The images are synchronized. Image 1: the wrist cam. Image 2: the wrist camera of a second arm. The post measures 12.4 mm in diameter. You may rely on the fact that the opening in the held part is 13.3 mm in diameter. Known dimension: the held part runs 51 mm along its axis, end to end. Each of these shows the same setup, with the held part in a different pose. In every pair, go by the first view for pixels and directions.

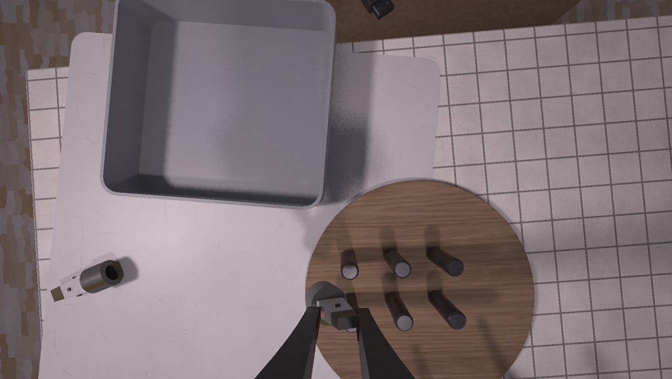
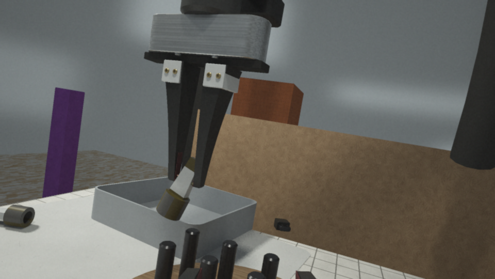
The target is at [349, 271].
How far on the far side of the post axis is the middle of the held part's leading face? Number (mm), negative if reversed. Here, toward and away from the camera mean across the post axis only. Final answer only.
14.4
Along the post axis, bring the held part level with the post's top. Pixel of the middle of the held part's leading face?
[323, 291]
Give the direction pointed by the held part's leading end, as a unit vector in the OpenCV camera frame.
[-0.28, 0.15, 0.95]

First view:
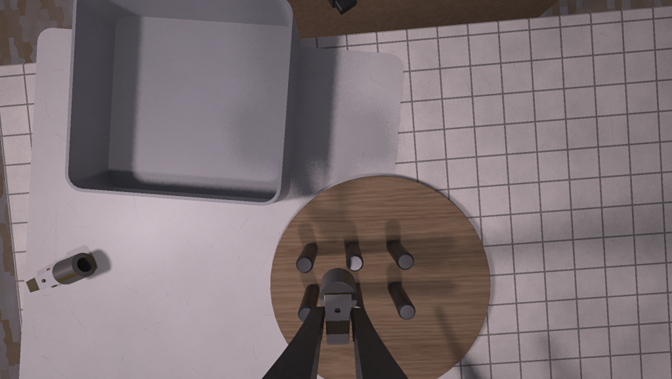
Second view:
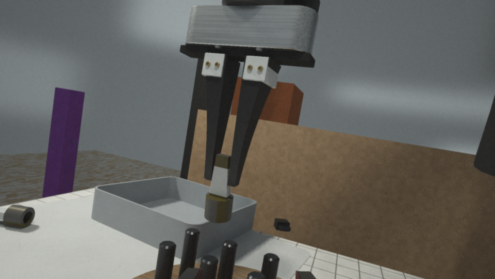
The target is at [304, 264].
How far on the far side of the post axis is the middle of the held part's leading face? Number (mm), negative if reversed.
0.7
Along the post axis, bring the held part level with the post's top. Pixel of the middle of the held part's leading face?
[338, 273]
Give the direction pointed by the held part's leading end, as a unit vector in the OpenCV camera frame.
[0.01, -0.17, 0.99]

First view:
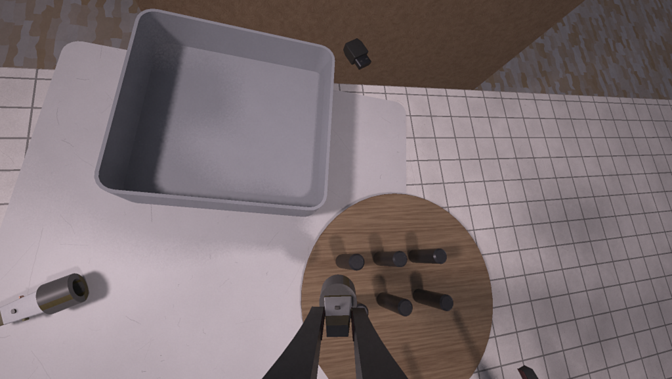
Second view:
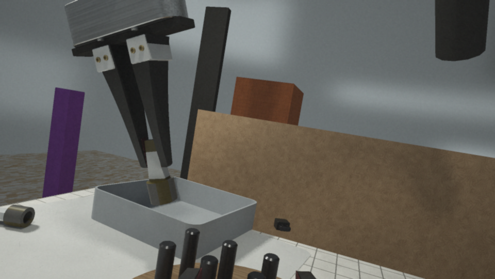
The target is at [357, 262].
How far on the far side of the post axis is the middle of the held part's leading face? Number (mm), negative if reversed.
-16.3
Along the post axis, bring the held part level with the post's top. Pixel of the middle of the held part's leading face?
[330, 287]
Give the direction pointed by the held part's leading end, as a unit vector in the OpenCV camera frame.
[0.02, 0.01, 1.00]

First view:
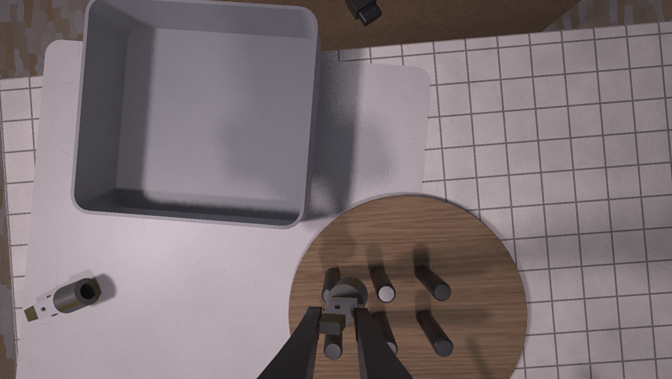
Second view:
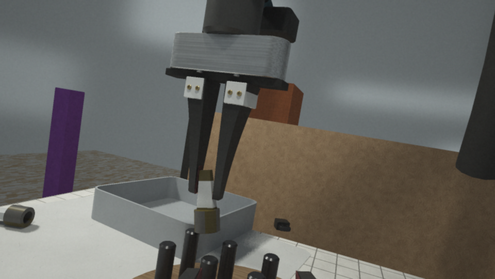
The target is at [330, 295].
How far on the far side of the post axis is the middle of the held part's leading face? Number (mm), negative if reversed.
-2.0
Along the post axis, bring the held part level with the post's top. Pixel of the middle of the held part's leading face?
[350, 292]
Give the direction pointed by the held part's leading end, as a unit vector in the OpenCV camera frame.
[0.25, 0.05, 0.97]

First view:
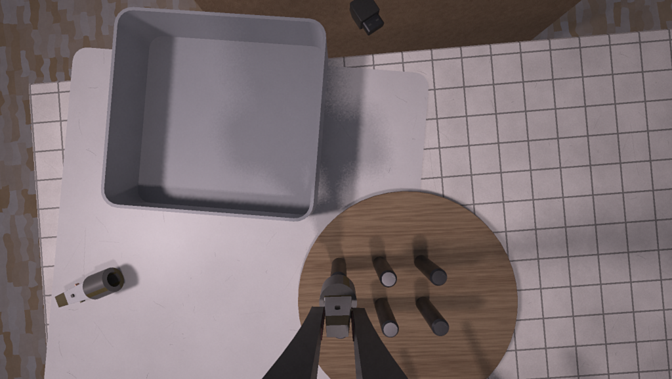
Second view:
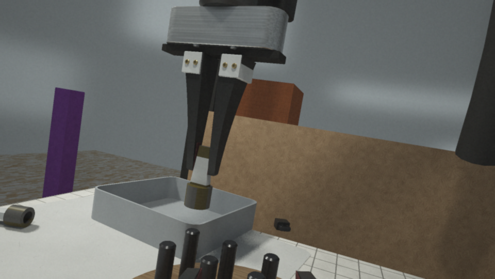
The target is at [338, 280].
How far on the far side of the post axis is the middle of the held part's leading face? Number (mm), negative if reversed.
0.0
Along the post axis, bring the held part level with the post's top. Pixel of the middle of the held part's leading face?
[338, 280]
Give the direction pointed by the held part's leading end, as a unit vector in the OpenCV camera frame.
[0.02, 0.01, 1.00]

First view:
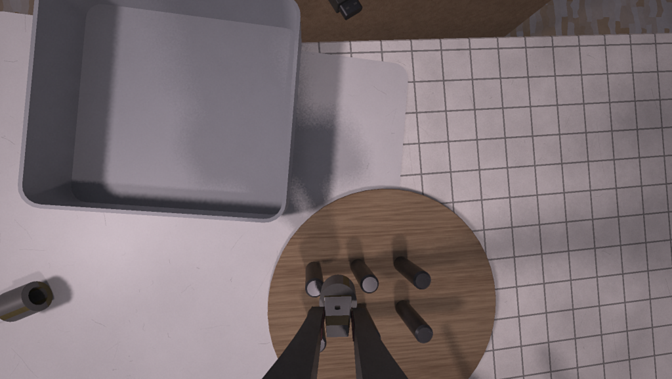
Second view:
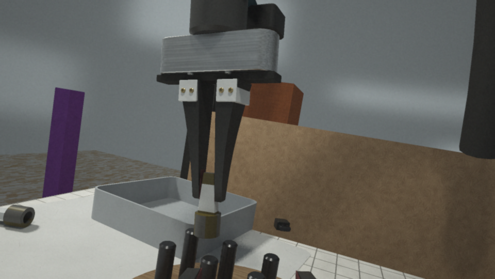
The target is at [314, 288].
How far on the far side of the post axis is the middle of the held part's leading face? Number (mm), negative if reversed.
4.7
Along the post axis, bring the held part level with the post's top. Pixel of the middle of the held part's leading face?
[338, 290]
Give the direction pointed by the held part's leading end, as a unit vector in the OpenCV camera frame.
[0.02, 0.01, 1.00]
